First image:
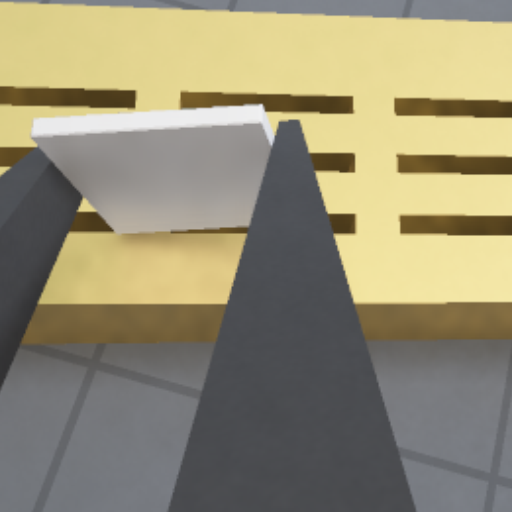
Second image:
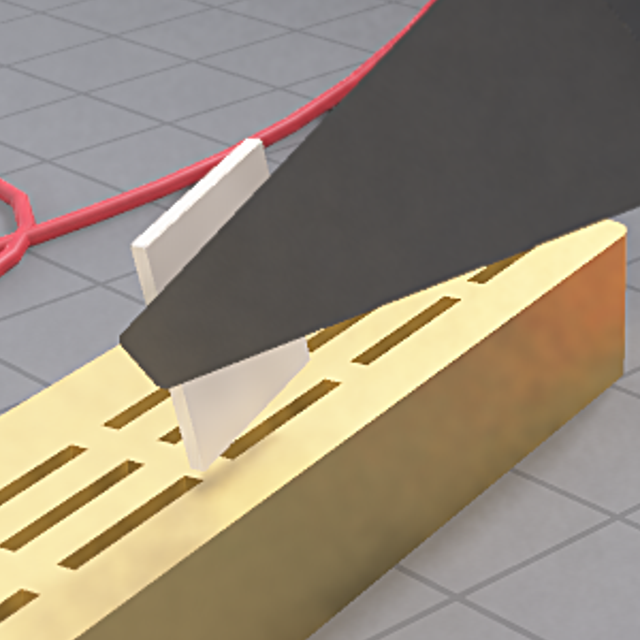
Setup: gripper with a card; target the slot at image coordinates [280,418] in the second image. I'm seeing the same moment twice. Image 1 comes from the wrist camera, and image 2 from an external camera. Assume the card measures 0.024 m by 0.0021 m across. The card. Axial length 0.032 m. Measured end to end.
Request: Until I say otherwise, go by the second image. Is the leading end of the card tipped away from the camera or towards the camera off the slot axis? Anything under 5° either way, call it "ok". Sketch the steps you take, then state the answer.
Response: If it were straight, the card would be seen about 64° from end-on
It's seen about 55° from end-on
Its tail end leans 64 - 55 = 9° towards the camera, so its leading end points away from the camera
Answer: away
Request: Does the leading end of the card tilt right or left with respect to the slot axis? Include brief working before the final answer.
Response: Leading end at (252,414)
30 mm back along its center line: (201,205)
If it were straight, that would be at (236,183)
The difference has a component of 36.0 px left
At about 8.64 px/mm, that's 36.0 / 8.64 = 4.2 mm
Its tail end leans asin(4.2 / 30) = 8° that way, so its leading end points right
Answer: right
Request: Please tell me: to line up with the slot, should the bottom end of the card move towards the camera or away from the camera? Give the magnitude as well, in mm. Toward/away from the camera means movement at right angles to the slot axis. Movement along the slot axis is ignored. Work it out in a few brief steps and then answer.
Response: The second image: leading end at (252,414), slot at (280,418)
The first image: leading end at (210,221), slot at (265,223)
Let g be the gap along the axis, d the offset away from the second image's camera, and s the offset to the right in the second image
s ≈ -3.5 mm
In the second image it looks 0.7 mm out along the axis: 0.9 g + 0.44 d = 0.7
In the first image it looks -7.1 mm across the axis (right is positive): 0.72 d + 0.69 s = -7.1
Solving: g = 4.0 mm, d = -6.5 mm
Answer: away, 6.5 mm
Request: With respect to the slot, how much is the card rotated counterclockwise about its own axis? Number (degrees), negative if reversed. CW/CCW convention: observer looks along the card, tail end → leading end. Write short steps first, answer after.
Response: Across its leading end, its midline runs from (245,412) to (259,415)
Matched to the slot, that would run from (245,412) to (259,415)
So it's rolled about 0°
Answer: 0
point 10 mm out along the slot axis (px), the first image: (269,198)
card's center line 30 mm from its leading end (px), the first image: (151,127)
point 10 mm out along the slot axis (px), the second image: (275,345)
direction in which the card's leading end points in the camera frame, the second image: [0.19, 0.78, 0.60]
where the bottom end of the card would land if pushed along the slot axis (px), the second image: (254,442)
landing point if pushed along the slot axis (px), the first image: (209,230)
